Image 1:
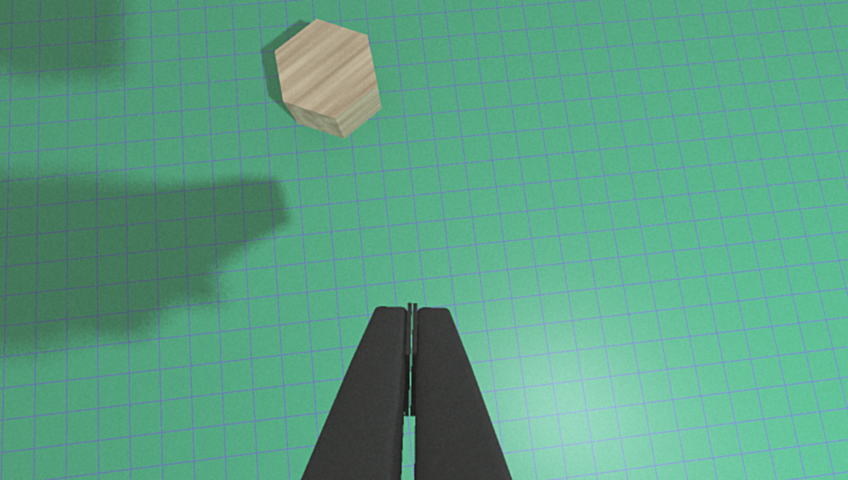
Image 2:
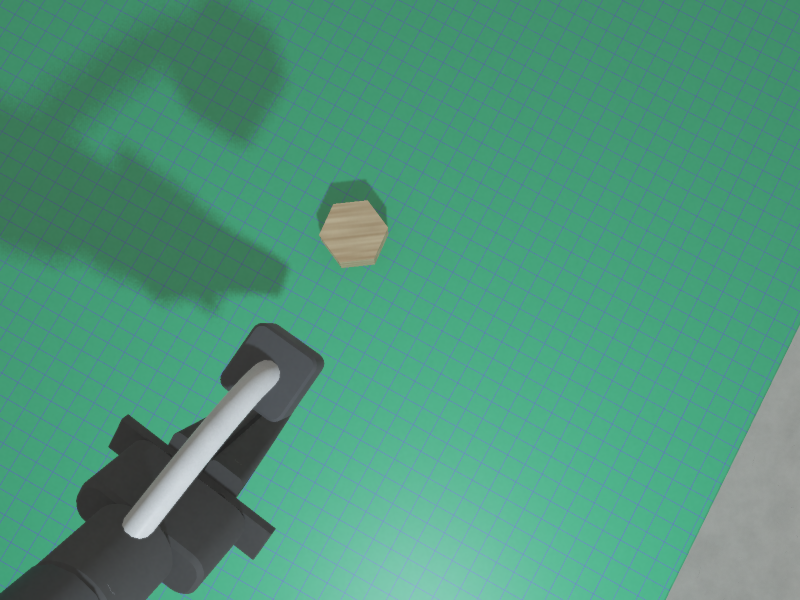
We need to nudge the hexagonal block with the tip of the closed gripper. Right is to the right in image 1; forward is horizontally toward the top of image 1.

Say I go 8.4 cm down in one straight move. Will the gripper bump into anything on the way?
No.
